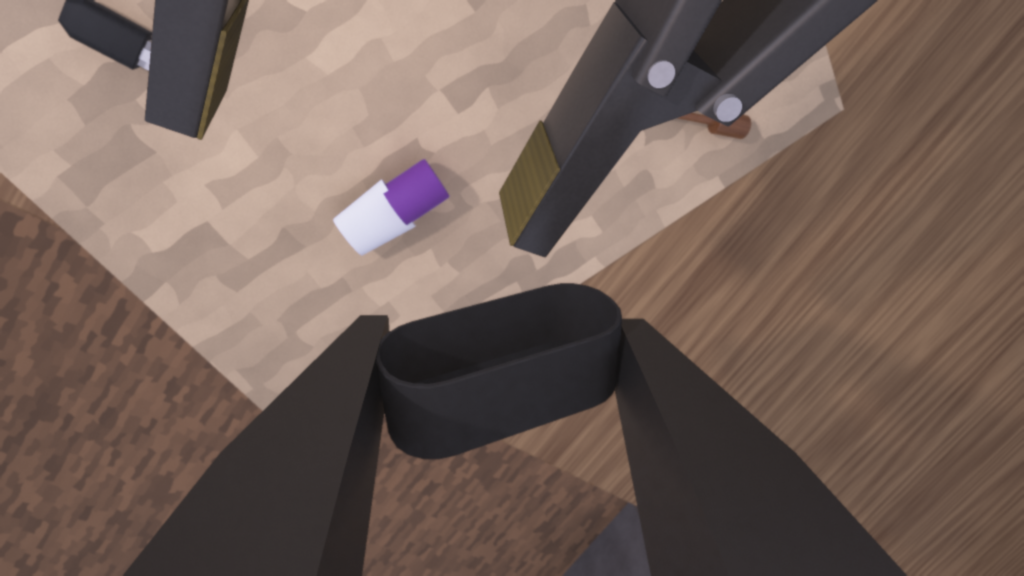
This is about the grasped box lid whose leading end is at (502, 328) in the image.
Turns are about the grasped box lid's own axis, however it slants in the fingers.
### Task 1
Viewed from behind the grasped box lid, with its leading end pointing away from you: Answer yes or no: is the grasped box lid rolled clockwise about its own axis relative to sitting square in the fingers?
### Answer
Yes

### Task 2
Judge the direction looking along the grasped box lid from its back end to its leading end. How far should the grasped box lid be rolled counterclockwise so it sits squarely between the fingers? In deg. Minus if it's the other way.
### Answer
22

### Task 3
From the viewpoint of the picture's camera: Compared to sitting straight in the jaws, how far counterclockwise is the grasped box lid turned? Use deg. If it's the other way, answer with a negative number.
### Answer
22
